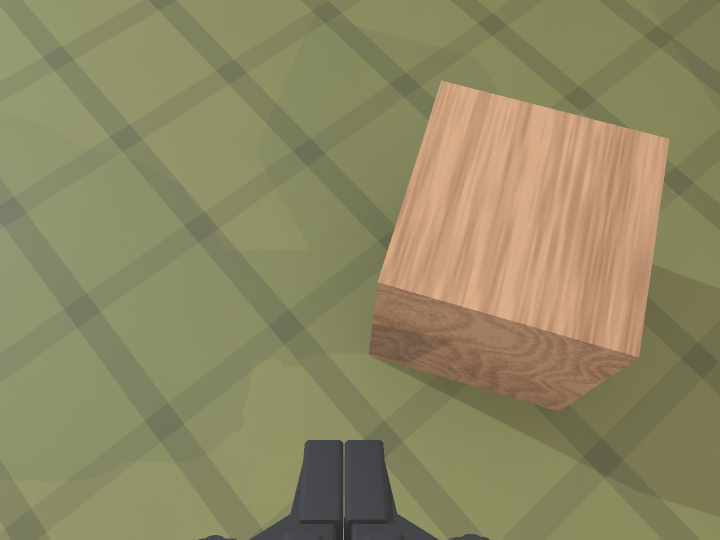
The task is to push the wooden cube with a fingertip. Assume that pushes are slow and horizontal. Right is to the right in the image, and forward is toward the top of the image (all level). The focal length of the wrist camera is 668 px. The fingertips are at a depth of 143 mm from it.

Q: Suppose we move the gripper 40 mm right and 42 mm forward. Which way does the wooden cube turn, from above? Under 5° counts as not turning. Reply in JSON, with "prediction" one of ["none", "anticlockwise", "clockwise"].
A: {"prediction": "anticlockwise"}
